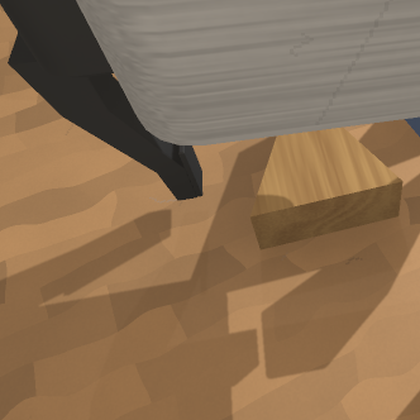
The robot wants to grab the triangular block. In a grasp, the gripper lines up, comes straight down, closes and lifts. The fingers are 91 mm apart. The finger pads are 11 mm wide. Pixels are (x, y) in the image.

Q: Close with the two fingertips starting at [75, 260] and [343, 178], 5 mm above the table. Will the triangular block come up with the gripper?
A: No.
